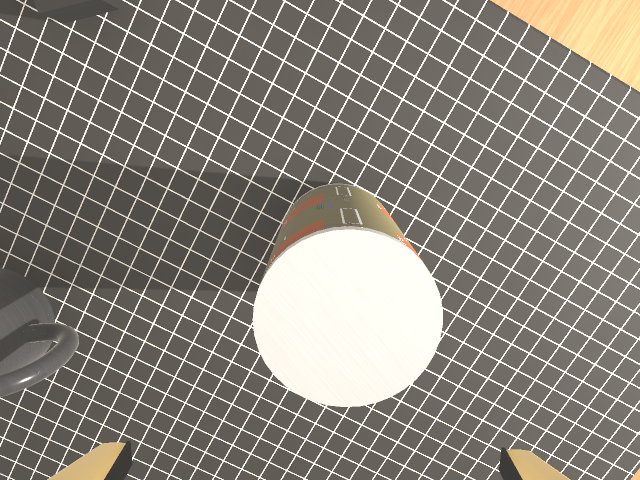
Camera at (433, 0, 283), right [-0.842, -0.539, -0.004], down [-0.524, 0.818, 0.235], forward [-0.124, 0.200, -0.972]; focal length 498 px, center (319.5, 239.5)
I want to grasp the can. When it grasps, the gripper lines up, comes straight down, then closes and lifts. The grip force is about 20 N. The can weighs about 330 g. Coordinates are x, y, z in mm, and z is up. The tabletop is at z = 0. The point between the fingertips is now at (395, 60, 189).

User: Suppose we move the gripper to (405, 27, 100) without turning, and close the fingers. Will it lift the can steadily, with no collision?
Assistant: No

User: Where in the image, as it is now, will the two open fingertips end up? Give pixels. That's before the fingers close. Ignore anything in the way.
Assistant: (238, 221) and (451, 225)

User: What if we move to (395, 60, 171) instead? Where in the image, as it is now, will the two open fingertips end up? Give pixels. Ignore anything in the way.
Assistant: (157, 406) and (475, 411)

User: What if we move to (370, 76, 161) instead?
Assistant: (221, 470) and (503, 475)

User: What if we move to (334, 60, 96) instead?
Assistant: (346, 375) and (539, 379)

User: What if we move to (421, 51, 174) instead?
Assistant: (79, 331) and (418, 337)

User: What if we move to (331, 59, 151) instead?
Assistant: (365, 469) and (626, 474)
